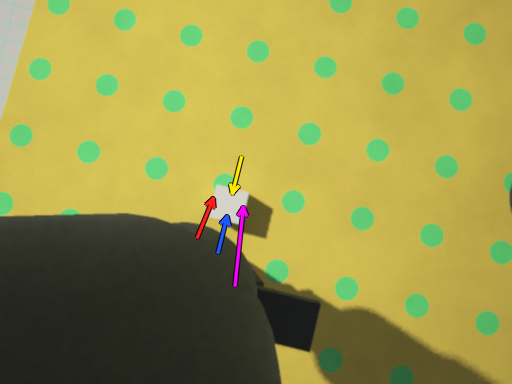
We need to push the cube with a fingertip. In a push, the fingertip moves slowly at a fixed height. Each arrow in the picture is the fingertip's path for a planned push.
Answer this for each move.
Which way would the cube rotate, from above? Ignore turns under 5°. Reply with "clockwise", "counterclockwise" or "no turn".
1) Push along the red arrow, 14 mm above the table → clockwise
